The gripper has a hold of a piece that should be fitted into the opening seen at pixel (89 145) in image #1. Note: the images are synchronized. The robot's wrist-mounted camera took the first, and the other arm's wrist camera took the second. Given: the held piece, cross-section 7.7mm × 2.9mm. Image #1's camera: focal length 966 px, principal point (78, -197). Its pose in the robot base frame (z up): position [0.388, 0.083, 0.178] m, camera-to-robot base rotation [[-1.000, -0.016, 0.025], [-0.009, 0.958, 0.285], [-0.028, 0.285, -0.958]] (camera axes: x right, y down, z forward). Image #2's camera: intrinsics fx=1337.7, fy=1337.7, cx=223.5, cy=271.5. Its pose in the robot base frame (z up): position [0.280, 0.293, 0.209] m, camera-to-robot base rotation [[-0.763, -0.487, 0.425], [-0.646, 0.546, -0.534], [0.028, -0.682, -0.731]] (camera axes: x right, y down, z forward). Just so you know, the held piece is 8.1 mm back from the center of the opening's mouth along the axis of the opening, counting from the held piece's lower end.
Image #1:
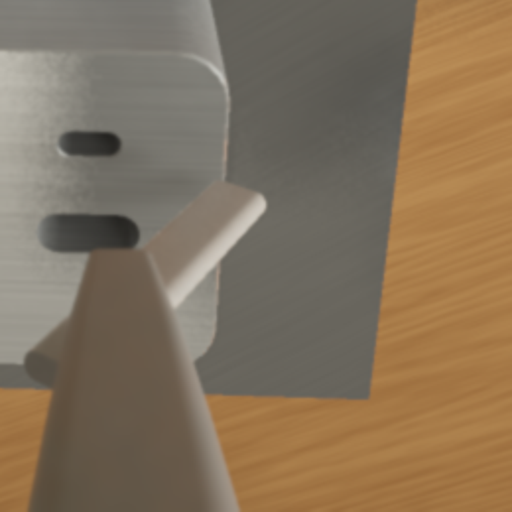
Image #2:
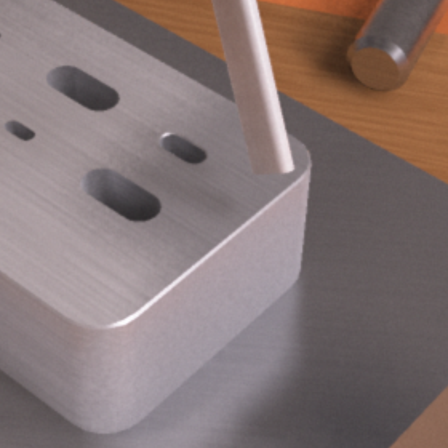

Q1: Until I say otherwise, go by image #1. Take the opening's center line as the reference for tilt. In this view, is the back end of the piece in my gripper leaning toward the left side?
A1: Yes
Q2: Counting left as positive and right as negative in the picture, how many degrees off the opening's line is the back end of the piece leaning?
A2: 29°
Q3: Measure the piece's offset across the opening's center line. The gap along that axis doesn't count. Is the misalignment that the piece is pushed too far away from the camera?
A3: Yes
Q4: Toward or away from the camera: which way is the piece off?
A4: Away from the camera
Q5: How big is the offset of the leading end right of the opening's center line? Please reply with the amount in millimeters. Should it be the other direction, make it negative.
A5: 19.5
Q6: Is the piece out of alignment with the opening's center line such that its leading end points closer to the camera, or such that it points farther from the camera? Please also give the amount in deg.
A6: 17° farther
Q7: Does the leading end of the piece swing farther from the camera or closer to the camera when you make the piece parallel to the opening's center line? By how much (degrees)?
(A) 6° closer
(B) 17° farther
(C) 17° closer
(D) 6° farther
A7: C
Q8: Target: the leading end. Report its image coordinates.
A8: (237, 196)
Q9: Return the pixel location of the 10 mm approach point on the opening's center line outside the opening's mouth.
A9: (88, 193)
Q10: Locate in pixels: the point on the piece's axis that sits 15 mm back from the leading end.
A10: (189, 245)
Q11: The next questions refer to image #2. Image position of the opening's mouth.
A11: (182, 147)
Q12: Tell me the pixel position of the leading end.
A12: (273, 170)
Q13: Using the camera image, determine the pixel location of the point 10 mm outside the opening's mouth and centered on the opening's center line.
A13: (183, 101)
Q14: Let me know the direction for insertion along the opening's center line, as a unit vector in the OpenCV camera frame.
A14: [-0.03, 0.68, 0.73]
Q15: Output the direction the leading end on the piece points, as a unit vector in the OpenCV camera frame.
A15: [0.23, 0.93, 0.29]
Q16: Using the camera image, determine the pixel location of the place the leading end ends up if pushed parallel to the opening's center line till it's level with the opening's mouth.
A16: (270, 208)
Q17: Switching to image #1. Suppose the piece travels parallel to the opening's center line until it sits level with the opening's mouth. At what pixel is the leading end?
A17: (230, 157)
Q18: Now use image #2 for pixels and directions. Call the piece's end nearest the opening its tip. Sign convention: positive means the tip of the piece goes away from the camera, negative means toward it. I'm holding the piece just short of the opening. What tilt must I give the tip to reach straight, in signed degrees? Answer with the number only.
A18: 29
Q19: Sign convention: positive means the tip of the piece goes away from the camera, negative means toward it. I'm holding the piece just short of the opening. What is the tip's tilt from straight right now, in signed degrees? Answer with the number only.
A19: -29
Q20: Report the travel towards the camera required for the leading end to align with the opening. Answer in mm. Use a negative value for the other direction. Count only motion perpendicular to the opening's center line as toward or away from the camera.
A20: -13.5
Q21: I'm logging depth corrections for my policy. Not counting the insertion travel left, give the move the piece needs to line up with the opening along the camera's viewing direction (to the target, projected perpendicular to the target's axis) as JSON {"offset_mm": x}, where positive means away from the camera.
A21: {"offset_mm": 13.5}
